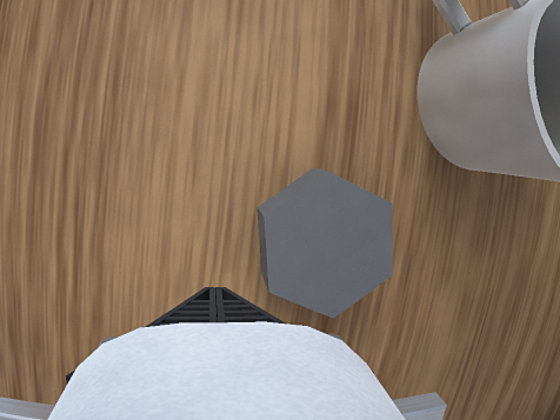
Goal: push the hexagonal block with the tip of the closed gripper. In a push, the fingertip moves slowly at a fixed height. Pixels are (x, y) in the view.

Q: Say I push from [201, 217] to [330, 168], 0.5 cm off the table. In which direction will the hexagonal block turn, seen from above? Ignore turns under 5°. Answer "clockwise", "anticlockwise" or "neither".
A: clockwise
